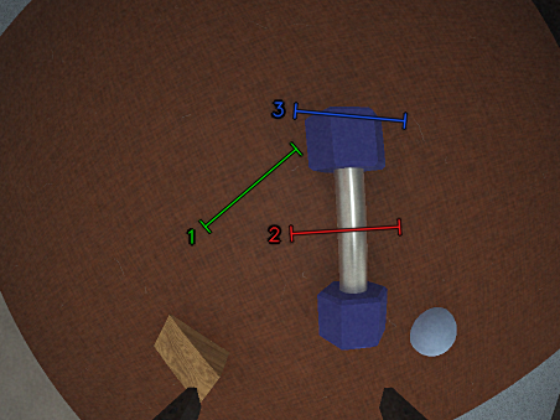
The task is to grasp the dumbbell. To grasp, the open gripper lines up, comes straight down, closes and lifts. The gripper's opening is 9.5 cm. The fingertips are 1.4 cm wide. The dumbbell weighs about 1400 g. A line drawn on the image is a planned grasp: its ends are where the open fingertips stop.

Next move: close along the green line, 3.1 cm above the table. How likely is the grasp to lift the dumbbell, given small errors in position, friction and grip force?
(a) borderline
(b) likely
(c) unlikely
c
